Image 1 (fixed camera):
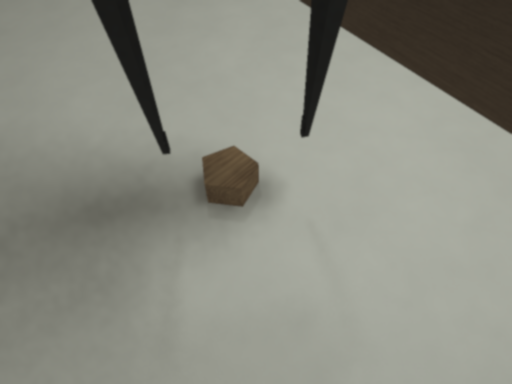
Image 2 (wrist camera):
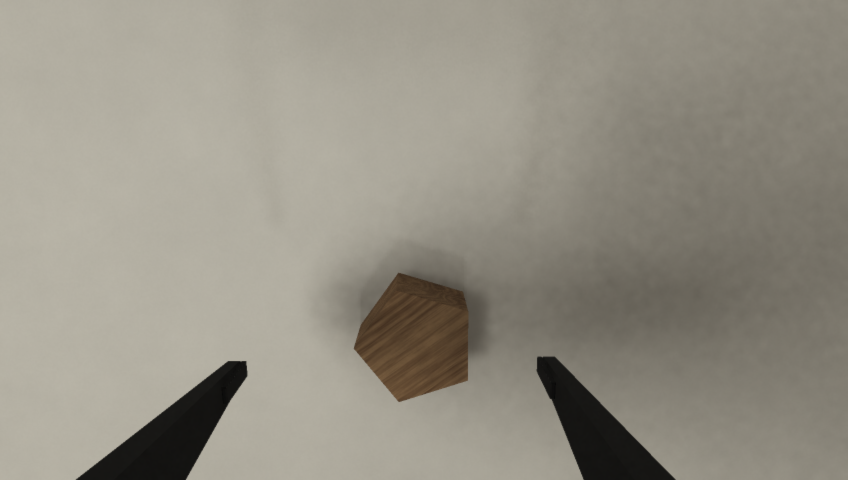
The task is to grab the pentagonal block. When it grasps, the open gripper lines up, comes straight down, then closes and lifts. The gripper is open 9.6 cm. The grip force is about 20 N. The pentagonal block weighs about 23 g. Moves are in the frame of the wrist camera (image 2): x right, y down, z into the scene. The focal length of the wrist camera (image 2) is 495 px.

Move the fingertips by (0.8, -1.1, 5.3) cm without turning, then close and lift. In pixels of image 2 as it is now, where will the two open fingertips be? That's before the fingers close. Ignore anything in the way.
(309, 312) and (528, 309)

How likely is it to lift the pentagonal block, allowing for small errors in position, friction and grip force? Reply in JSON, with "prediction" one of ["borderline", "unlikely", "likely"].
{"prediction": "likely"}
